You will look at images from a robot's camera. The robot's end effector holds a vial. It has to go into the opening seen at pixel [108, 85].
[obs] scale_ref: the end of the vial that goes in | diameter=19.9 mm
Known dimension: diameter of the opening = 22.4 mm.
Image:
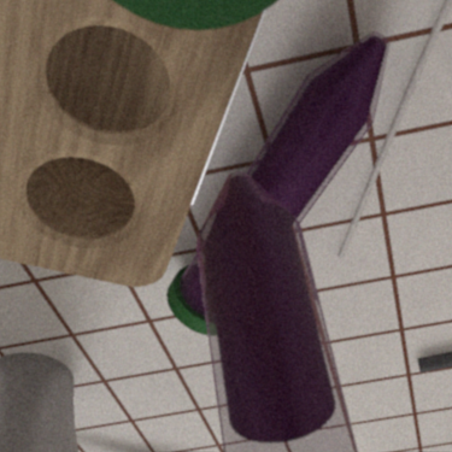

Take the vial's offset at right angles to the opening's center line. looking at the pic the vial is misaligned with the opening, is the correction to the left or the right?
to the left

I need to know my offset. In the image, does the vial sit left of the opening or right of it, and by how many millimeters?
Right of it, 25 mm

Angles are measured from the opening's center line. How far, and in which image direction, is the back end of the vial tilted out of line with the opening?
6° to the right

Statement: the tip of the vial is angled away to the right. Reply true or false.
false

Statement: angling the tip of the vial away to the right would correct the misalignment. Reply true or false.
true

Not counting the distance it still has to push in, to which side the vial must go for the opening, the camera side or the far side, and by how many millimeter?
To the camera side, 14 mm.

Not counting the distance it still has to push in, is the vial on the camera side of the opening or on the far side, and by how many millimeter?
On the far side, 14 mm.

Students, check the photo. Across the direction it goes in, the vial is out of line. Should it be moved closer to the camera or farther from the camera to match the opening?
Closer

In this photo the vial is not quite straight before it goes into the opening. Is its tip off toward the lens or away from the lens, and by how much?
Away from the lens, 2°
